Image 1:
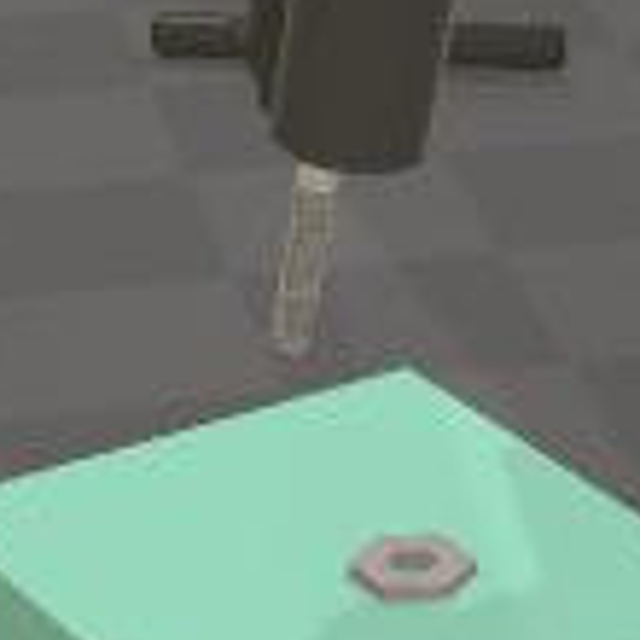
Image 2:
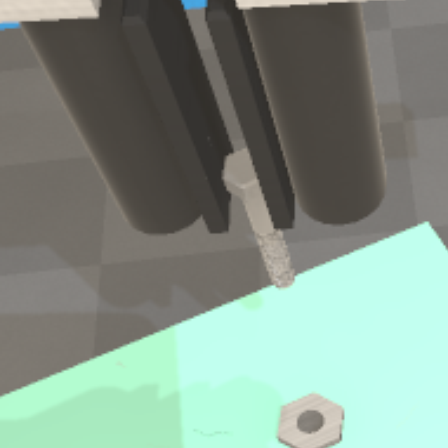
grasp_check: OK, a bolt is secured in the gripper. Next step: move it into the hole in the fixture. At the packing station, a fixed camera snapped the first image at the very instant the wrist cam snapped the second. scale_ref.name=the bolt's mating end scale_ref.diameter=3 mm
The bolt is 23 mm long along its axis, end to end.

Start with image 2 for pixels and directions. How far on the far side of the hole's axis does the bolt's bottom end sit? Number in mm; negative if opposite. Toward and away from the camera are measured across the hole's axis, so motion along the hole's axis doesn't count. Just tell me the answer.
8.8
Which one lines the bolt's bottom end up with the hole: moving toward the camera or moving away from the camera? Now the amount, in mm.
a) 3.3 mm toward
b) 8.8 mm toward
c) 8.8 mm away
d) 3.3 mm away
b
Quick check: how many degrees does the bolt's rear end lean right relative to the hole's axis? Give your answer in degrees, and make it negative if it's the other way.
-3
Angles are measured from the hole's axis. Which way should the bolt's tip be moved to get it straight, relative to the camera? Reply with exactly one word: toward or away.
toward
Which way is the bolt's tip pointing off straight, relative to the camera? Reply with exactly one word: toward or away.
away
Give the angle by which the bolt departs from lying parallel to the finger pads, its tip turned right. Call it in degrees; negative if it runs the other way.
0
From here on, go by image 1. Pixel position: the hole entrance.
(412, 560)
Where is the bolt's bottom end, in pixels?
(289, 343)
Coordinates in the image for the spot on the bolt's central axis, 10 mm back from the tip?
(311, 214)
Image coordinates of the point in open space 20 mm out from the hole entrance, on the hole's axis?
(410, 310)
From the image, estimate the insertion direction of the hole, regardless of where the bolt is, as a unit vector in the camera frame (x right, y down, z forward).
[0.02, 0.94, 0.35]
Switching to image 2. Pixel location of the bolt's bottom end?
(283, 278)
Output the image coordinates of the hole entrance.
(310, 421)
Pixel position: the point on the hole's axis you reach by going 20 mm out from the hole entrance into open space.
(286, 327)
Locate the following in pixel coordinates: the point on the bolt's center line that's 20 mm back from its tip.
(251, 183)
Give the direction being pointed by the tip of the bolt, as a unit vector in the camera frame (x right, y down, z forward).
[0.05, 0.41, 0.91]
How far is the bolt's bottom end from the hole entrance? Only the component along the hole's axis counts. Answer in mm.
18.5 mm
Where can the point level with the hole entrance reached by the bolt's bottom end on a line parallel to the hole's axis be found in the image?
(305, 367)
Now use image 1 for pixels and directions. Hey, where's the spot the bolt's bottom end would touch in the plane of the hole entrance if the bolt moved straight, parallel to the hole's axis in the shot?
(294, 574)
